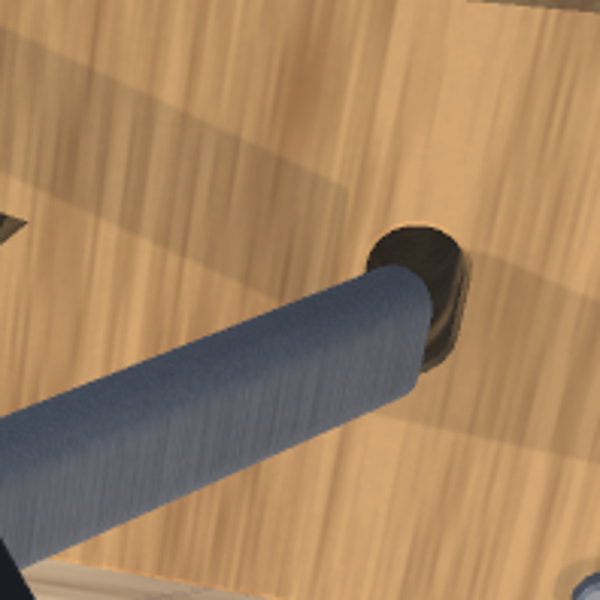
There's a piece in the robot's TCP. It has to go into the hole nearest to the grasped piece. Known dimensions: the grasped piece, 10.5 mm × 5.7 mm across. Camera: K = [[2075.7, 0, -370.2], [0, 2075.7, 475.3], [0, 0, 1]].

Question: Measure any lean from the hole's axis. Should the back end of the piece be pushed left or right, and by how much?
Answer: Right, 34°
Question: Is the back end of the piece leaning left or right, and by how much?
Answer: Left, 34°
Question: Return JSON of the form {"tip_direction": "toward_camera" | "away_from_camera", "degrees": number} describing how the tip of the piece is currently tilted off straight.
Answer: {"tip_direction": "away_from_camera", "degrees": 4}
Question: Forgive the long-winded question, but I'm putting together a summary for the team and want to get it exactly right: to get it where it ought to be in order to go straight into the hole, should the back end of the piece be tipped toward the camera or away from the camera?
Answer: Away
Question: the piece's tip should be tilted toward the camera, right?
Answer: yes
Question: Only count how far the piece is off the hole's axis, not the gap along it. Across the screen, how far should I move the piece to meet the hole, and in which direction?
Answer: 1 mm to the right
